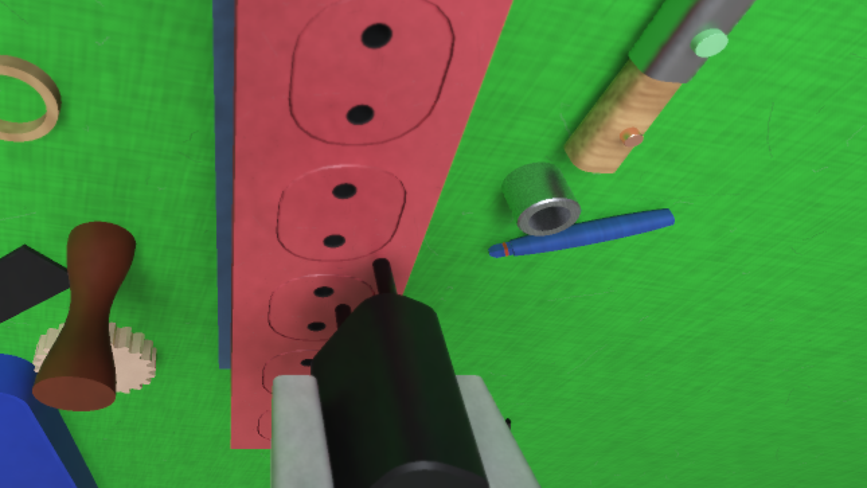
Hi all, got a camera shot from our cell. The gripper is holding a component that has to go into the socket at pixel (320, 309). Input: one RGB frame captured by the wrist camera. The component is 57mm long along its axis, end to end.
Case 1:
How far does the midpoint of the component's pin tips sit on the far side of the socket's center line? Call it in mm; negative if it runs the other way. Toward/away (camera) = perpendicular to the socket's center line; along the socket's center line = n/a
-14.4
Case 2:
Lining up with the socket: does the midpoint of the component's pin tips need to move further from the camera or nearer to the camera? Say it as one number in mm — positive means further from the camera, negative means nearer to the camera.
14.4
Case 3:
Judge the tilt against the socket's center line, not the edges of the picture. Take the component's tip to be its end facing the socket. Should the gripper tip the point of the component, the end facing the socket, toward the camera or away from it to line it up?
Toward the camera
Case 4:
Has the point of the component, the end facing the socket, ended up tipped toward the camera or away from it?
Away from it
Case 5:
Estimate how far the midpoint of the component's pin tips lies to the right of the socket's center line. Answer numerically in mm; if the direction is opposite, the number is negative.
12.0
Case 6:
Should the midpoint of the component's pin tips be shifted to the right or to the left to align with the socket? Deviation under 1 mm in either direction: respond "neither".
Left
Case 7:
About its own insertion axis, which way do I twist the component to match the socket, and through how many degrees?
Counterclockwise, through 24 degrees.
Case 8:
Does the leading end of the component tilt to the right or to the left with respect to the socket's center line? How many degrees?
1° right
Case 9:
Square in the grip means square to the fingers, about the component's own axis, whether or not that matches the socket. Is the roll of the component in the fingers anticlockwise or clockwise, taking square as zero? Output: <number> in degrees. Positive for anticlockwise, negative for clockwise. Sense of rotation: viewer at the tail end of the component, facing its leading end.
-25
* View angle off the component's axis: 47°
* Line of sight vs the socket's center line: 61°
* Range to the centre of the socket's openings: 18.2 cm
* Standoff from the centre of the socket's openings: 2.5 mm
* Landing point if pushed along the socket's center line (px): x=359, y=277
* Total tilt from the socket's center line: 12°
